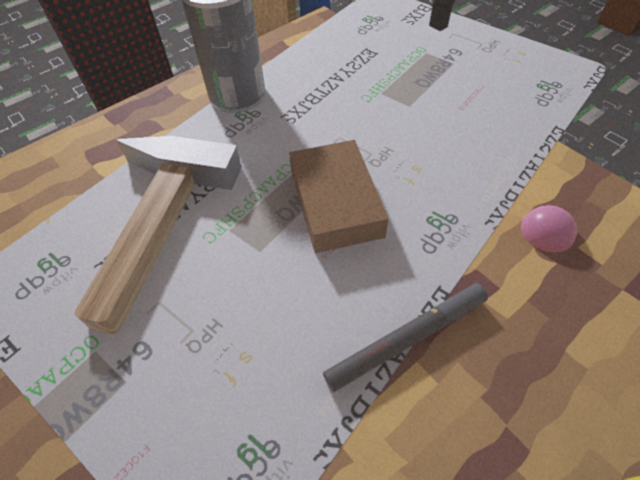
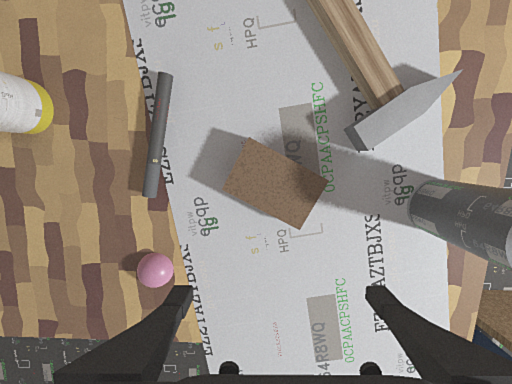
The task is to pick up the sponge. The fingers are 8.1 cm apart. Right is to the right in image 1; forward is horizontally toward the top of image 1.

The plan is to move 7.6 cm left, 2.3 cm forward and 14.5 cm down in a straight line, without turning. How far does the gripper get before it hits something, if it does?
All the way
